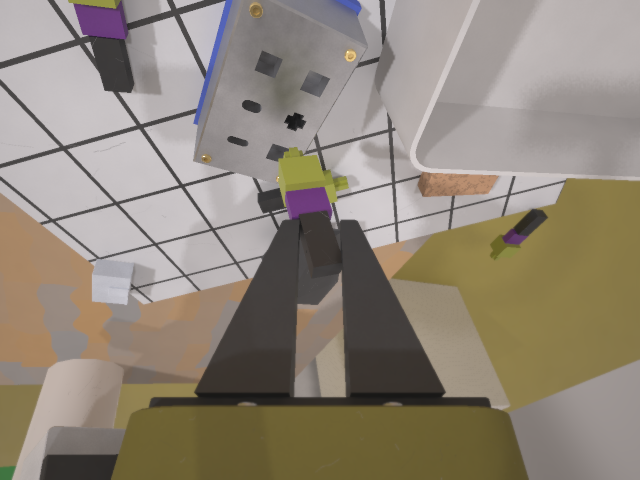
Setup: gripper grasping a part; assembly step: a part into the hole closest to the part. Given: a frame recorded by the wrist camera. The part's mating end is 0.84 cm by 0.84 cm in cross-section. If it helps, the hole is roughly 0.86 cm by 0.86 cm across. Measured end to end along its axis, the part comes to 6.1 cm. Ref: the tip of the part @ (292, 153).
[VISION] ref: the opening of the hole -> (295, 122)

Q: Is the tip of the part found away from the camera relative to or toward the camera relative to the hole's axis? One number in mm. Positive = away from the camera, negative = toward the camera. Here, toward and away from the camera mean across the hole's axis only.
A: 5.1

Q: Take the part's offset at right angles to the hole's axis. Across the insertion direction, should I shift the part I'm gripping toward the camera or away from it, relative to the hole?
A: I should shift it toward the camera.

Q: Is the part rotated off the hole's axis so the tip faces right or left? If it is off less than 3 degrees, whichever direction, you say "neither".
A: Left

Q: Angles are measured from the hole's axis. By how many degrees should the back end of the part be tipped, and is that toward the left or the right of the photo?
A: 8°, toward the left.

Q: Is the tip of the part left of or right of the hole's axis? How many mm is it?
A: Left, 2.8 mm

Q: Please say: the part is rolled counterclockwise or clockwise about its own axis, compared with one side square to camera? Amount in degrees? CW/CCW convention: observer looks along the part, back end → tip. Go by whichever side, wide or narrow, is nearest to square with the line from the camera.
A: Clockwise, 15 degrees

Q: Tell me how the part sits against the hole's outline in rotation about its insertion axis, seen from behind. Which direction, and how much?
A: Counterclockwise, 21 degrees

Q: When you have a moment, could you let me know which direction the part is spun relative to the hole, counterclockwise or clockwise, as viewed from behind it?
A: Counterclockwise

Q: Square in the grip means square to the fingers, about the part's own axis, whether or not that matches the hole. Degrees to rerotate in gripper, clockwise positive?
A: -7°

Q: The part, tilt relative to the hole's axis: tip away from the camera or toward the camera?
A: Toward
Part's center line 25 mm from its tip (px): (305, 196)
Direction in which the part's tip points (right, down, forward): [-0.25, -0.83, 0.50]
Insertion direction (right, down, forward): [-0.11, -0.81, 0.57]
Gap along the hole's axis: 15.8 mm
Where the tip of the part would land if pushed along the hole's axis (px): (290, 131)
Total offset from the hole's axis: 5.8 mm
